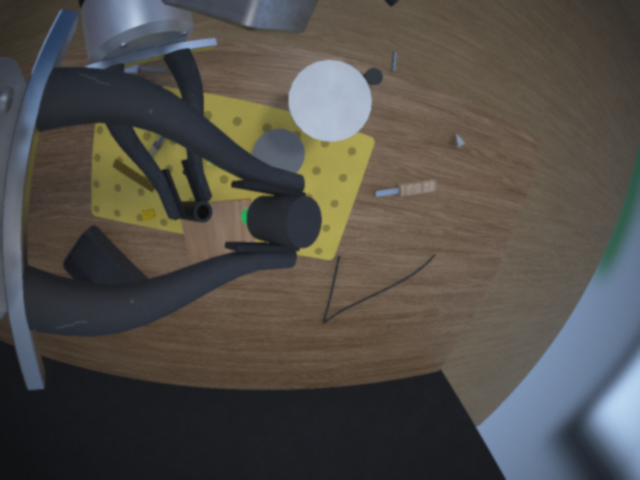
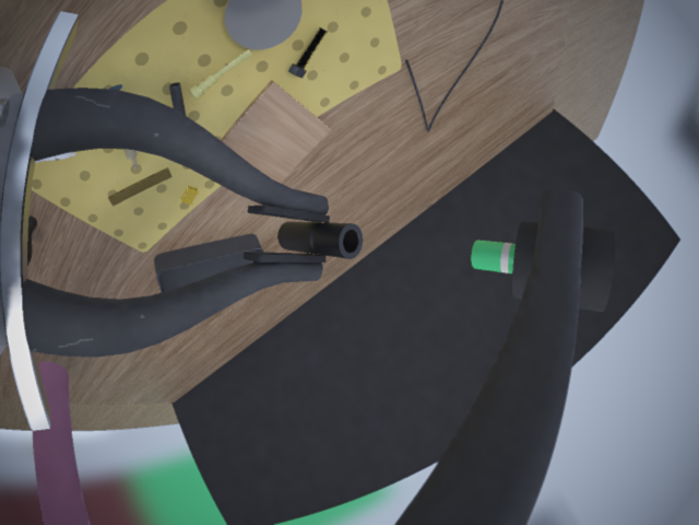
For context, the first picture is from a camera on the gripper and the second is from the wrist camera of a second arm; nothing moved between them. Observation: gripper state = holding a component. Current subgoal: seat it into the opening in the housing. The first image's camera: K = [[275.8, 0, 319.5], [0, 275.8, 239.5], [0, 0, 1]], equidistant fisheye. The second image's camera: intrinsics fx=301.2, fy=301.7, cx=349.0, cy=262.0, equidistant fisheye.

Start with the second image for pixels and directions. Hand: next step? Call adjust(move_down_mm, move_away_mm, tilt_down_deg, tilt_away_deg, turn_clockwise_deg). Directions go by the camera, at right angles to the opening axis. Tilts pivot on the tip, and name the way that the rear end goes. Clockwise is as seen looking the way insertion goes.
adjust(0.0, 0.0, 0, 0, 0)
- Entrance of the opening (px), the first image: (203, 212)
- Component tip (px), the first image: (247, 216)
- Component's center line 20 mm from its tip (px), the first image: (277, 219)
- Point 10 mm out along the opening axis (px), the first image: (211, 212)
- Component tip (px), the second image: (475, 254)
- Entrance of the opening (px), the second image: (351, 241)
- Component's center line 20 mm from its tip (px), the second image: (550, 263)
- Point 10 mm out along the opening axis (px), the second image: (374, 243)
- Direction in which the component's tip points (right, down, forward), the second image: [-0.74, -0.12, 0.66]
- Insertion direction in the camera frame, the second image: [-0.74, -0.12, 0.66]
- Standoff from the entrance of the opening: 43.6 mm
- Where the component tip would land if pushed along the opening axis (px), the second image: (351, 241)
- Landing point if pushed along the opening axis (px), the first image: (203, 212)
